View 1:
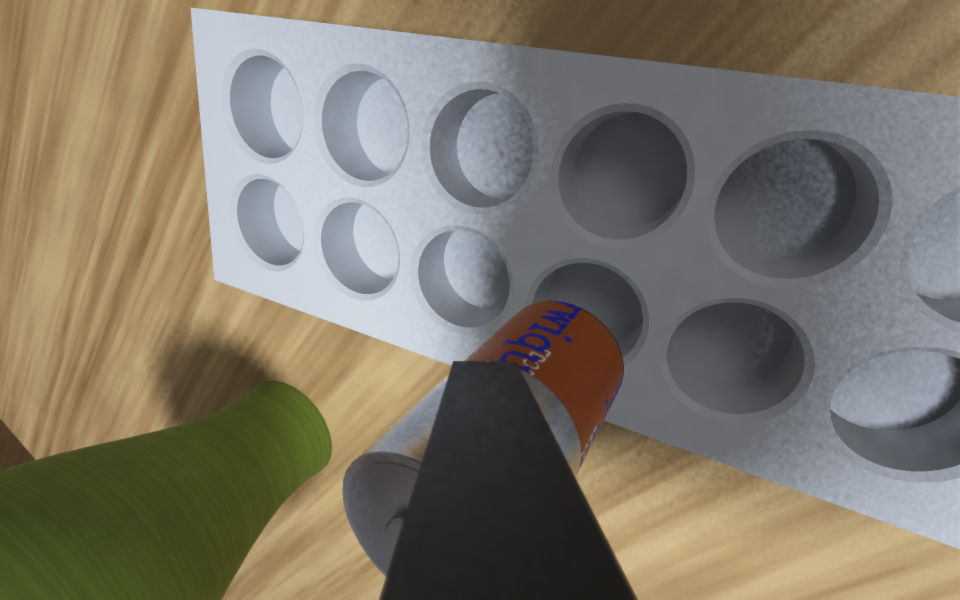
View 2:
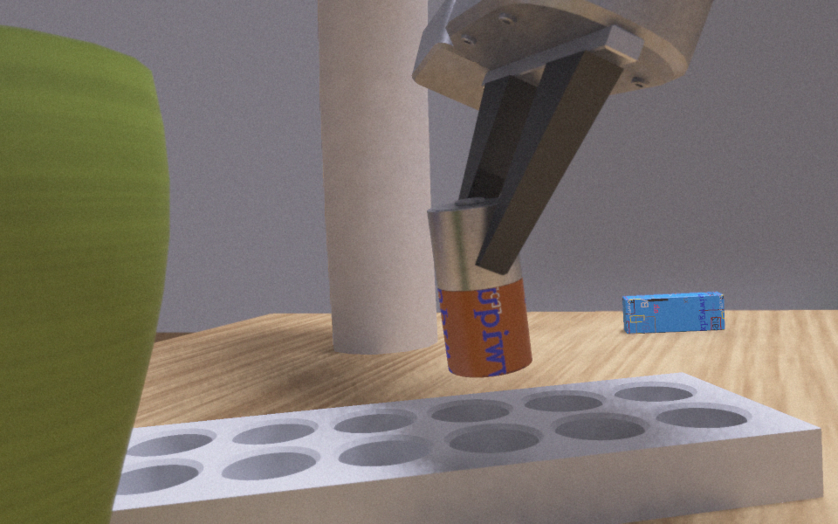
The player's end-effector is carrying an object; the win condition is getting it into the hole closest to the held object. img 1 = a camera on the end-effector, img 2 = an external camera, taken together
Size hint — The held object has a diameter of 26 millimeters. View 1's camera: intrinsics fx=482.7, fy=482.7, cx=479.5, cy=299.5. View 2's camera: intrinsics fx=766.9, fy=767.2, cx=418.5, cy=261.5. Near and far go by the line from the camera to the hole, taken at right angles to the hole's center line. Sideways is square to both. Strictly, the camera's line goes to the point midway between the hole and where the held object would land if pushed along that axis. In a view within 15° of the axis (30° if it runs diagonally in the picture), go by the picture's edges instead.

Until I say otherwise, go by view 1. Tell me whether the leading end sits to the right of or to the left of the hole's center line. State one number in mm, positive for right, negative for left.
0

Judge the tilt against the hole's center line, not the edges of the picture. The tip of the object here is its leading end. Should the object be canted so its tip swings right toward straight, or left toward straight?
Left

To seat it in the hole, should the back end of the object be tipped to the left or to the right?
right

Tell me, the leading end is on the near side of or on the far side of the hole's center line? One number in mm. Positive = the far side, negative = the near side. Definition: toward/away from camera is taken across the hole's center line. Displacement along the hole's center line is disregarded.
0

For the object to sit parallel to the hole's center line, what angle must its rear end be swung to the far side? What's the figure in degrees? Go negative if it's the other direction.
-6

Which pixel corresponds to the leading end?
(560, 358)

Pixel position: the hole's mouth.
(583, 318)

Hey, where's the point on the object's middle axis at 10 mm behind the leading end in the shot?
(542, 382)

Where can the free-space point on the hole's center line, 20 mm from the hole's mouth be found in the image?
(563, 351)

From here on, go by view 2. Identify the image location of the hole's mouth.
(493, 437)

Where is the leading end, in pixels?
(490, 364)

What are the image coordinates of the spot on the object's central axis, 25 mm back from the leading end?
(480, 285)

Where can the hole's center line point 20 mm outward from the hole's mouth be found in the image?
(489, 373)

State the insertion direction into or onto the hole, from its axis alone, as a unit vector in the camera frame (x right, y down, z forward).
[0.07, 1.00, 0.06]

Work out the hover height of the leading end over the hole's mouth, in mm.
23

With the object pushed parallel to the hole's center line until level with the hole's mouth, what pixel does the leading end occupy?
(494, 437)

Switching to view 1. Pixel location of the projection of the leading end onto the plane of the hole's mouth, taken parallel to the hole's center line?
(584, 319)
